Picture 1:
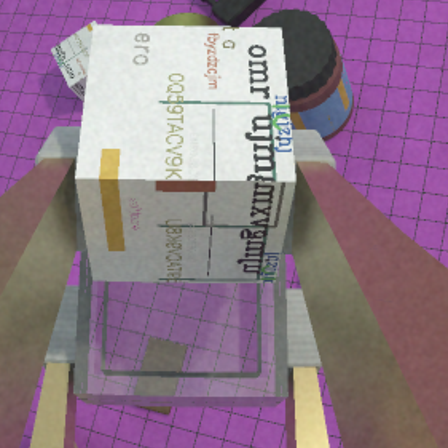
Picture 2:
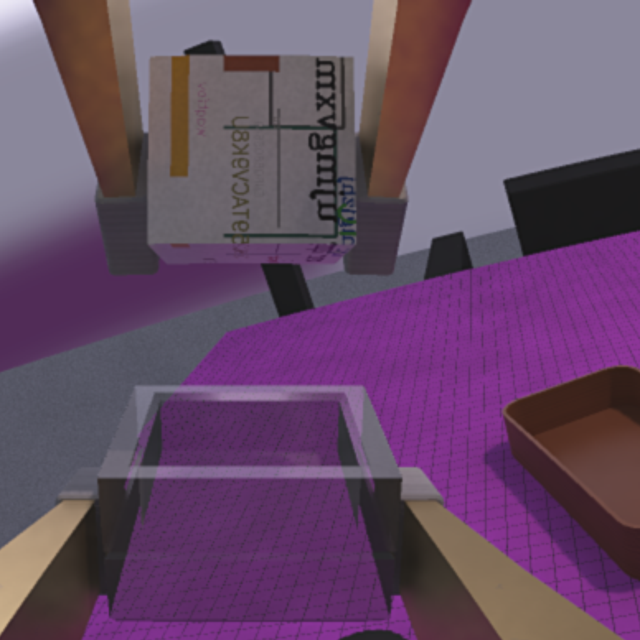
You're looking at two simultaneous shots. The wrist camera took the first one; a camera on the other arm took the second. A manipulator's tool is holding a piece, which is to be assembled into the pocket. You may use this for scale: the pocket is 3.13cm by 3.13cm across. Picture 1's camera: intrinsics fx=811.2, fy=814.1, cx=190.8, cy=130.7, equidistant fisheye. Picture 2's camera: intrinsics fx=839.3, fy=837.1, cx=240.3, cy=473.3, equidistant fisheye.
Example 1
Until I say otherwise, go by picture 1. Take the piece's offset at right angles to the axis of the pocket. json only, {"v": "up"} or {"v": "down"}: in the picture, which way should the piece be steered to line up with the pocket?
{"v": "down"}

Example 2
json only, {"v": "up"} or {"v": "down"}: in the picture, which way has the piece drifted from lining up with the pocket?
{"v": "up"}

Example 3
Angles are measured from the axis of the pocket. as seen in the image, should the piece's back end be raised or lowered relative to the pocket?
it should be lowered.

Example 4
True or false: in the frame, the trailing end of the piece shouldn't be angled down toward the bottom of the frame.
False
